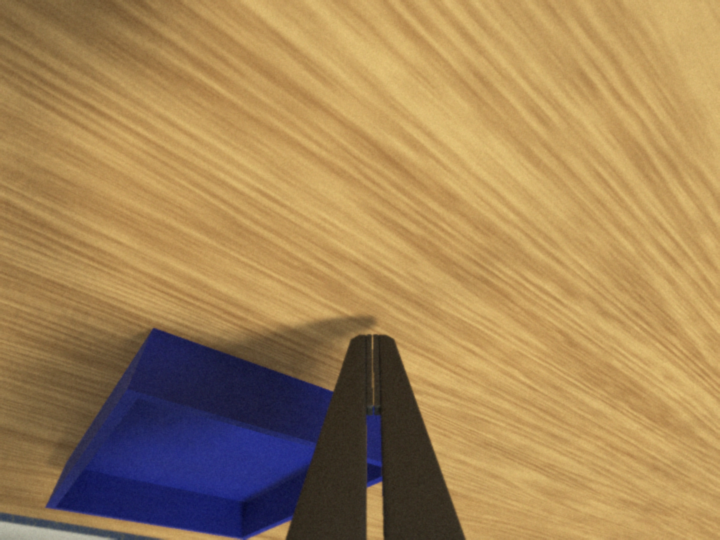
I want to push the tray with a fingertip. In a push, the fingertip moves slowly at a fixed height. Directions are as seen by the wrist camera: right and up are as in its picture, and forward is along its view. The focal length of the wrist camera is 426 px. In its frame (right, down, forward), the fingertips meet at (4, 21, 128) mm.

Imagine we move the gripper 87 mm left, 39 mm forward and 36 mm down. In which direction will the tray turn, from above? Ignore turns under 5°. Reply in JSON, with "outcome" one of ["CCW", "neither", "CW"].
{"outcome": "CCW"}

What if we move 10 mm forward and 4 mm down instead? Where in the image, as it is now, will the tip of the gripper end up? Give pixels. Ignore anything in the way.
(371, 346)

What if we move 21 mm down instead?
(372, 410)
